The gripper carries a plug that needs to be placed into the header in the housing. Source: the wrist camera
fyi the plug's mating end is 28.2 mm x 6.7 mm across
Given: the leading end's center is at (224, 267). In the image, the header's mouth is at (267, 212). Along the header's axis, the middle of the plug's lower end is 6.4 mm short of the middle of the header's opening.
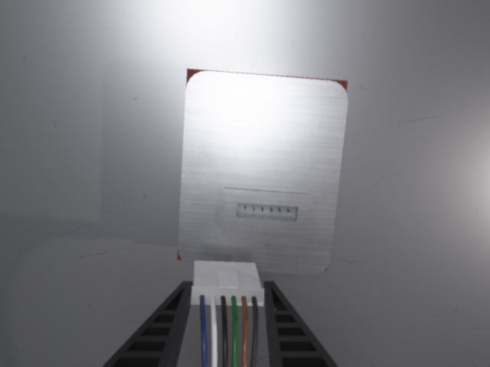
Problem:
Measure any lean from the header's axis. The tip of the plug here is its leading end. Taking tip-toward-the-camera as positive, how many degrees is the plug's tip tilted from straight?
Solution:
9 degrees
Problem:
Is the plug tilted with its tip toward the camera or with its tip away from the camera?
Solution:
It's tilted 9° with its tip toward the camera.
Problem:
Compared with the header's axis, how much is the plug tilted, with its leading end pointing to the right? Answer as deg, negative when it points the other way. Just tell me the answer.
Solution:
-7
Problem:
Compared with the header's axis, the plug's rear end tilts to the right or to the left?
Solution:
right
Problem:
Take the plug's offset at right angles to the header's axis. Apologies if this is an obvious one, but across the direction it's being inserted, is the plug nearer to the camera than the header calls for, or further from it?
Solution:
further
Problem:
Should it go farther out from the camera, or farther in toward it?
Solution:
Farther in toward the camera, 24.9 mm.
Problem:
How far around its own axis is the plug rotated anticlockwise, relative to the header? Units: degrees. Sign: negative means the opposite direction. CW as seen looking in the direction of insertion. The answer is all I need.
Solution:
-1
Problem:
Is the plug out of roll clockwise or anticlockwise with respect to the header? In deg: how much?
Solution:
1° clockwise
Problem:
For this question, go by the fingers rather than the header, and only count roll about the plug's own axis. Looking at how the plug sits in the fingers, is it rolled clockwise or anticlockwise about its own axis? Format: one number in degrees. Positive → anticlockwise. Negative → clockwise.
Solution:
-6
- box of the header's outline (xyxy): [236, 202, 298, 221]
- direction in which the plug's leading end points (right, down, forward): [-0.11, -0.30, 0.95]
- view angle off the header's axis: 13°
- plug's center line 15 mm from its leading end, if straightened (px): (222, 280)
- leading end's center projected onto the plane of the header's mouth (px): (225, 263)
